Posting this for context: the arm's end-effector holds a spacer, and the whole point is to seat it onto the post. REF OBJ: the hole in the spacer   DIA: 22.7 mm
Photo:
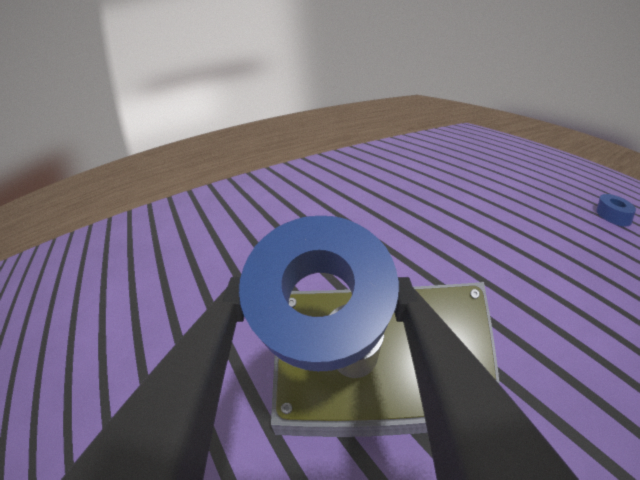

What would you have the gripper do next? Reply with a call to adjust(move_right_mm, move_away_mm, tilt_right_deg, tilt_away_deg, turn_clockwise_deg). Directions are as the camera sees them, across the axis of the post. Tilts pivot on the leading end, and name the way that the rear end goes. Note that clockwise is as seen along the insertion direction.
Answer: adjust(9.3, -11.1, -3, 1, 0)
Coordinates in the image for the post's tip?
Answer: [353, 331]
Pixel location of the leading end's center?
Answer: [320, 301]
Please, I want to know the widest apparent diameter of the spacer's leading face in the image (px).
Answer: 139
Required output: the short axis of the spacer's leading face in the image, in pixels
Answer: 129
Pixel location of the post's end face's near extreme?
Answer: [359, 360]
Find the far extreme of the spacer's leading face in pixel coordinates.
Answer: [310, 242]
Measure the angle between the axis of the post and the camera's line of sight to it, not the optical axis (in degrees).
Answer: 16
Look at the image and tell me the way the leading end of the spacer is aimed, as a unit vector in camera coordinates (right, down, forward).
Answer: [0.05, 0.51, 0.86]
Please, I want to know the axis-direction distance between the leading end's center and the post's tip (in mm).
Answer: 6.9
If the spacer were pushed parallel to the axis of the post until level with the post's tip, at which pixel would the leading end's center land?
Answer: [322, 308]
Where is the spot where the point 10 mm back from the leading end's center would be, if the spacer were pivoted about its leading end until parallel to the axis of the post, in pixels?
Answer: [317, 291]
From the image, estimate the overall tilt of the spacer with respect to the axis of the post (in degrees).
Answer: 3
